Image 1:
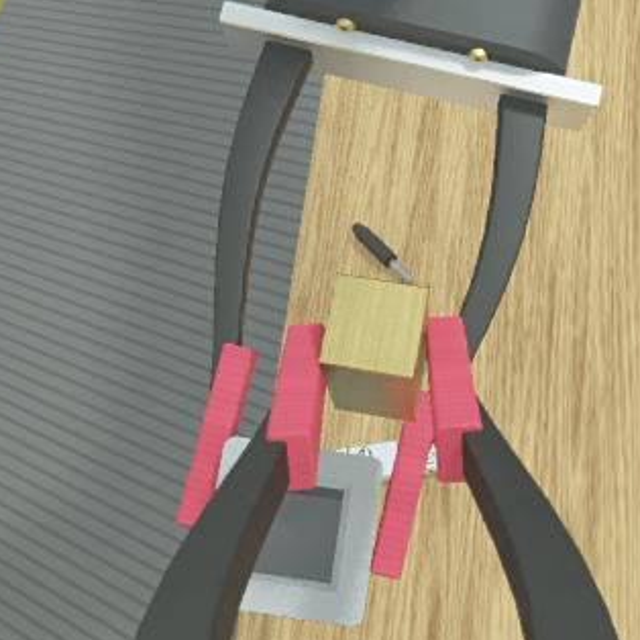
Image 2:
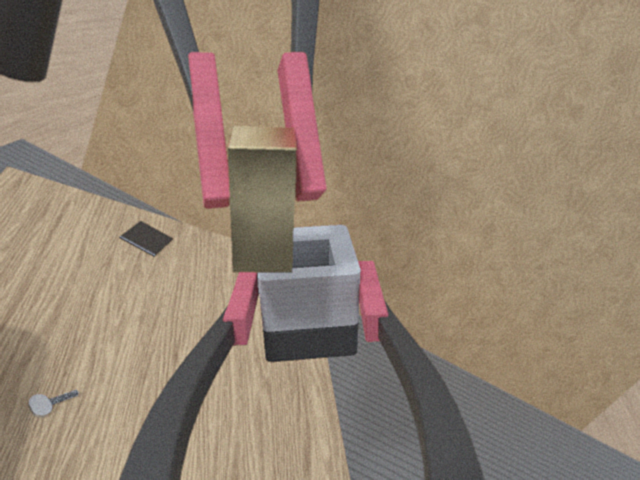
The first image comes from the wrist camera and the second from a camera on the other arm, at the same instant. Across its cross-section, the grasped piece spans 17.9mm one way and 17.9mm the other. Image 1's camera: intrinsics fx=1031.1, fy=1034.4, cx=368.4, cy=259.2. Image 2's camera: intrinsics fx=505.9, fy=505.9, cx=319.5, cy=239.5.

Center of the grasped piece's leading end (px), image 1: (382, 376)
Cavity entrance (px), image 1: (291, 528)
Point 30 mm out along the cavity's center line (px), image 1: (283, 514)
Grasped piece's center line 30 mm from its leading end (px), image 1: (376, 339)
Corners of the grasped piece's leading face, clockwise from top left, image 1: (350, 331), (428, 344), (415, 423), (335, 409)
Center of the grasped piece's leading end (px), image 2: (263, 257)
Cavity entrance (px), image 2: (305, 250)
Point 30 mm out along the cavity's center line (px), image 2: (303, 180)
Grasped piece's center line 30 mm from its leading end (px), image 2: (263, 168)
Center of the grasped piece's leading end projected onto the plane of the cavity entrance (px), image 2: (267, 305)
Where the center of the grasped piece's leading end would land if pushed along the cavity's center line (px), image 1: (380, 395)
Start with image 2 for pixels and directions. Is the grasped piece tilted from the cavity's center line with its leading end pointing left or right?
Left
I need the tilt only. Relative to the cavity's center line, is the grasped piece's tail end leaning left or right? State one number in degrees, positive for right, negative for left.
4
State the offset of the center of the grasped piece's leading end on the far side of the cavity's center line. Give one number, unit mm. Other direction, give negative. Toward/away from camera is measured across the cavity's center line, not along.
-33.9
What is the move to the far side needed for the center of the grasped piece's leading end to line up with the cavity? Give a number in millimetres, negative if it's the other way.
33.9
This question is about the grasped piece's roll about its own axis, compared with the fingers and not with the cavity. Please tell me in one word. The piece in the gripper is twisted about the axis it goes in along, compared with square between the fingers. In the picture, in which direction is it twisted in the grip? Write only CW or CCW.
CW
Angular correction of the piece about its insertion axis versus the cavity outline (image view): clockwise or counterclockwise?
counterclockwise
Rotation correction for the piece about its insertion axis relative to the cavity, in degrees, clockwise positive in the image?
-2
